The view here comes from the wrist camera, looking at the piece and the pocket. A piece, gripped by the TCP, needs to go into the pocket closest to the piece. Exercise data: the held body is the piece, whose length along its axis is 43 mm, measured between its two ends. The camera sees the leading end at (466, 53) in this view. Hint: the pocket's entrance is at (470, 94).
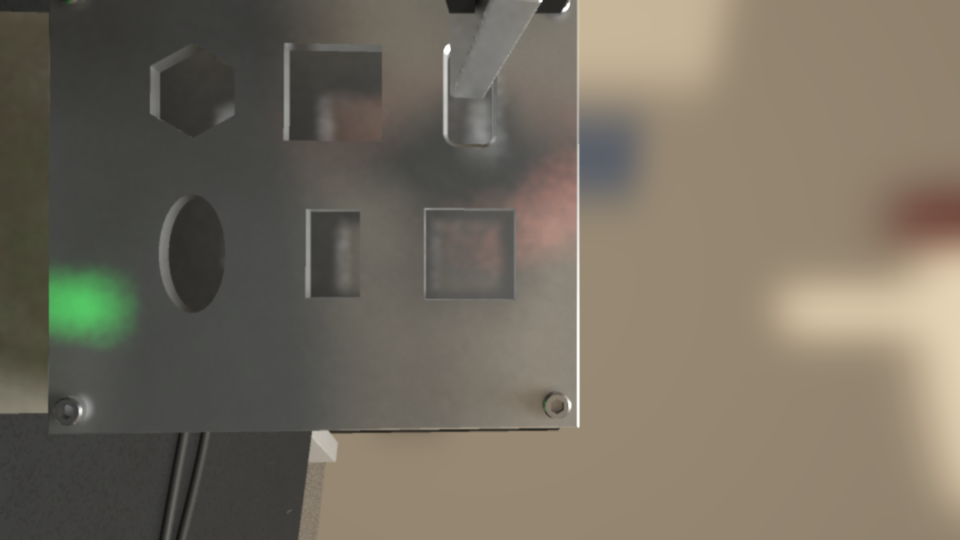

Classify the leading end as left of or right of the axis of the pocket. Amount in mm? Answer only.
Left, 1.4 mm

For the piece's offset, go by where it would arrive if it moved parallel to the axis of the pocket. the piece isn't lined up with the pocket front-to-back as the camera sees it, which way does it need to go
forward, toward the camera

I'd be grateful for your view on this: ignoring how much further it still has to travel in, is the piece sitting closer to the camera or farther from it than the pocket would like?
farther

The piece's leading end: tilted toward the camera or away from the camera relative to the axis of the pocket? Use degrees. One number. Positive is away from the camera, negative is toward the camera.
-1.2

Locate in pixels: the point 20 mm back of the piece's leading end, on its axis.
(485, 8)

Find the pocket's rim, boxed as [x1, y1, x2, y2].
[447, 45, 493, 143]

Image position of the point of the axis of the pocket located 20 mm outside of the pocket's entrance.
(473, 61)

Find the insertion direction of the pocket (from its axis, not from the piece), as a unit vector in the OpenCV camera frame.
[-0.04, 0.00, 1.00]

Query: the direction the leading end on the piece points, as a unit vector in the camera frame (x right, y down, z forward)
[-0.19, 0.01, 0.98]

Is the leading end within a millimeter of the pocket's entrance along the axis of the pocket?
No

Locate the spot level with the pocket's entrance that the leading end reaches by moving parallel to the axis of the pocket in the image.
(465, 69)
